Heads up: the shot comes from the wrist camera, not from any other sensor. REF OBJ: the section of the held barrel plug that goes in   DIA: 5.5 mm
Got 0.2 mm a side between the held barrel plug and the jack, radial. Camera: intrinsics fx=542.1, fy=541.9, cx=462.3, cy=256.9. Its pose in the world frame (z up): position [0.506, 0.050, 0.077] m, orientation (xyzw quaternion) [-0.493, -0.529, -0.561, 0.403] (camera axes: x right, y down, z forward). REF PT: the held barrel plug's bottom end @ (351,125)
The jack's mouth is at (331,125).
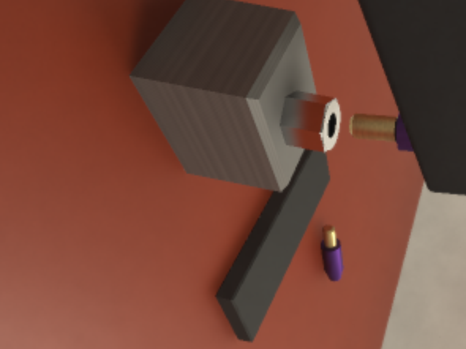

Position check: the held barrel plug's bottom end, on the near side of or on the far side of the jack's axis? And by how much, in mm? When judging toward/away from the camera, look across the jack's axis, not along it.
near side, 4.5 mm
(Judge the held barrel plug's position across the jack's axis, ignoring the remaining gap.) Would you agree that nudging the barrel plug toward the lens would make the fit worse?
Yes
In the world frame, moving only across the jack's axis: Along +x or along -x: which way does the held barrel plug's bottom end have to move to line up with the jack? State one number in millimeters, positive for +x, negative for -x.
0.5
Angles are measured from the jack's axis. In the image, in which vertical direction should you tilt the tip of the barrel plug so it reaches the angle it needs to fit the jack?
Up
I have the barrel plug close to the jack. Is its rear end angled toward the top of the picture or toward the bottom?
Top
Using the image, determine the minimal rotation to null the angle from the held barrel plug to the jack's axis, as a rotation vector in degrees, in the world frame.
[1, 6, 0]
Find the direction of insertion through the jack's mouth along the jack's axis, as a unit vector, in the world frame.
[0.00, 0.00, -1.00]
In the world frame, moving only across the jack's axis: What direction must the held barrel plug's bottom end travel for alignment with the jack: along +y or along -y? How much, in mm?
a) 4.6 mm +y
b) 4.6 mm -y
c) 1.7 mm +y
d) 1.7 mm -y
a
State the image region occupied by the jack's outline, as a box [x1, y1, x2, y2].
[327, 112, 336, 138]
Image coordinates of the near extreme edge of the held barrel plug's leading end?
(349,125)
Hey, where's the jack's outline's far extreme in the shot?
(335,126)
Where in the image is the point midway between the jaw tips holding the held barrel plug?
(462,150)
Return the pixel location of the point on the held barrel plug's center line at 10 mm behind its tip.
(395,129)
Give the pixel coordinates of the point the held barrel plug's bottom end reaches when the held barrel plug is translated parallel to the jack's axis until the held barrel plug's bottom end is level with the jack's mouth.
(325,120)
